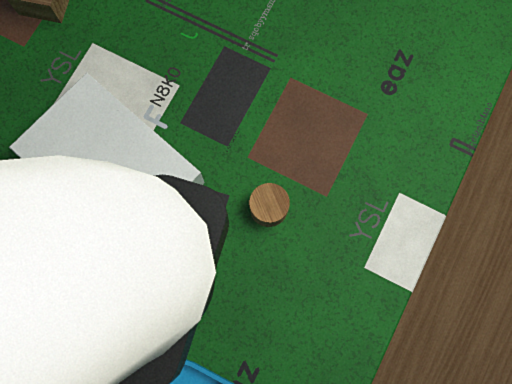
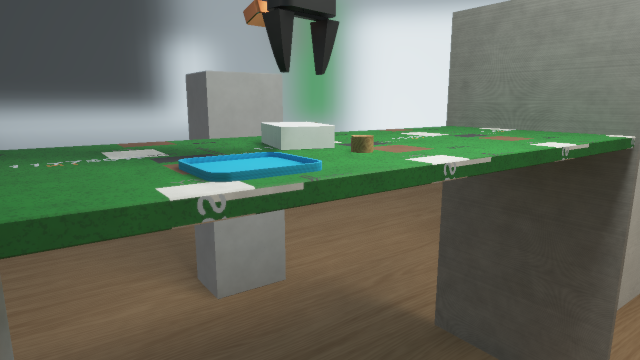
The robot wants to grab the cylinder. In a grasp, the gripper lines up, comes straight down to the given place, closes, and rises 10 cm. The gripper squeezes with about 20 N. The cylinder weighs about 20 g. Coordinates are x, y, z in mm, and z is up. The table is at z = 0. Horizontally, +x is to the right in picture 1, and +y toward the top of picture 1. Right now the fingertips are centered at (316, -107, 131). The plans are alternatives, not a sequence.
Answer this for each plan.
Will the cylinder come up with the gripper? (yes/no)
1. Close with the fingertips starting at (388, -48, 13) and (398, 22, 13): yes
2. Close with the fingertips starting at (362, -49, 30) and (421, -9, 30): no
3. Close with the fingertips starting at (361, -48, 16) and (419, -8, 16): yes
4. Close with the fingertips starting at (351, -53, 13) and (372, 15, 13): no
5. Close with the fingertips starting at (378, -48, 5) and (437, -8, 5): no
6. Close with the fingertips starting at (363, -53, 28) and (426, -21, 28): no
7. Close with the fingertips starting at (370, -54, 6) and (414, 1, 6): yes
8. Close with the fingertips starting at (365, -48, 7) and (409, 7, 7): yes
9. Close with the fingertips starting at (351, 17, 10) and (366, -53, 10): no
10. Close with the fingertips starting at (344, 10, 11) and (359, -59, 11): no
